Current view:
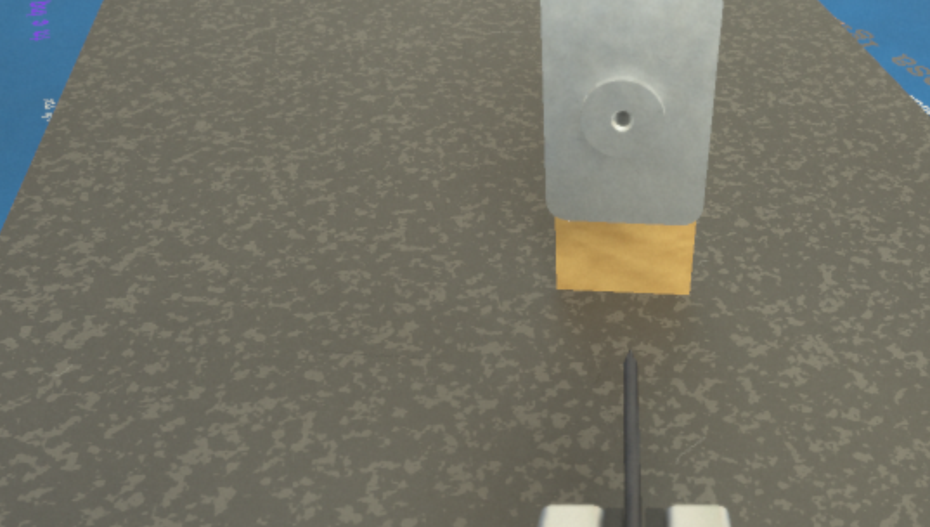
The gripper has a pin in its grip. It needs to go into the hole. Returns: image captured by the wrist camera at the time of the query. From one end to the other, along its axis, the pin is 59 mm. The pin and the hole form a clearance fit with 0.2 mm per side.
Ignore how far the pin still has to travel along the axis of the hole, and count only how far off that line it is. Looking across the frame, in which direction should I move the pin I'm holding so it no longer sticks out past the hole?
To the left.
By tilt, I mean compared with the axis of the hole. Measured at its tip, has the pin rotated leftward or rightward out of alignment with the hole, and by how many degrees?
Leftward, 2.0°
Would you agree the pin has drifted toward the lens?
No
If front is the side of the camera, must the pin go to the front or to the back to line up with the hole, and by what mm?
To the front, 28.8 mm.
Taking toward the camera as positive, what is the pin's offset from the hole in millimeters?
-28.8 mm
